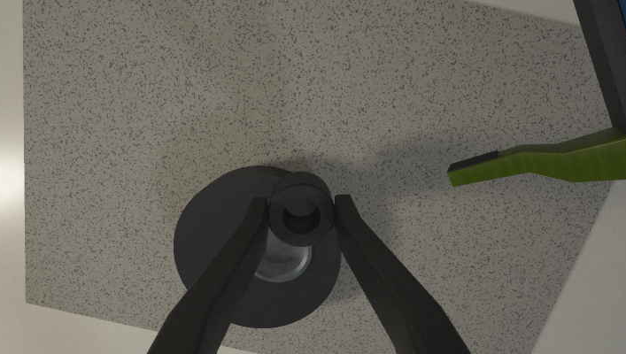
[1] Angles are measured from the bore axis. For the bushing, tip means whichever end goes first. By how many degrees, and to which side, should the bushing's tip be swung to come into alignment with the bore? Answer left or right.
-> 4 degrees, right
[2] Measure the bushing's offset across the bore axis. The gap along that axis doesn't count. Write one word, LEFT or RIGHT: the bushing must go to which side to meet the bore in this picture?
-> LEFT
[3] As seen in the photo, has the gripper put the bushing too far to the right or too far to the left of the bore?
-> It has put it too far to the right.
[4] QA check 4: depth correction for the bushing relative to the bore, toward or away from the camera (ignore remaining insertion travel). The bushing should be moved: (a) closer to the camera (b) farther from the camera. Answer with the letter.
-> b
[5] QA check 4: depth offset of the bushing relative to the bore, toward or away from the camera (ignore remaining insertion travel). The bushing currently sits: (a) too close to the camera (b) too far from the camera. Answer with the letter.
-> a
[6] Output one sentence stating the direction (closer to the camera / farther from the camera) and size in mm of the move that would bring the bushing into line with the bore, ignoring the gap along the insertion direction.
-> Move it 37.4 mm farther from the camera.
